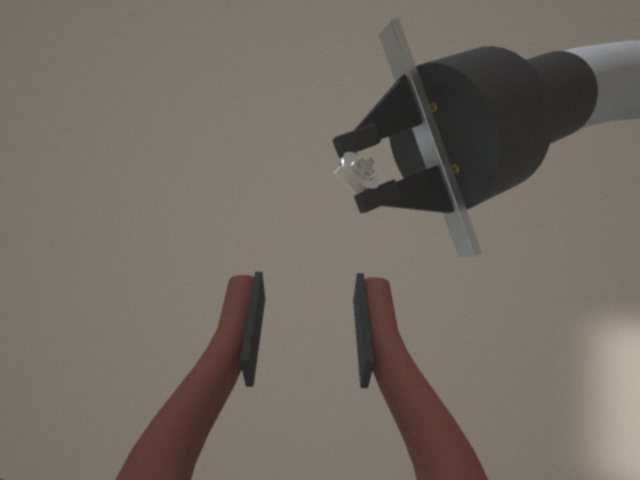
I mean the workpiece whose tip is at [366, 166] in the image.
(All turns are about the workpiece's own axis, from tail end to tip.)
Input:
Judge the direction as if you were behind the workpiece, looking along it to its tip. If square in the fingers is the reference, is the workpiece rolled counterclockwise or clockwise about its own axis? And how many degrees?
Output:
24° clockwise
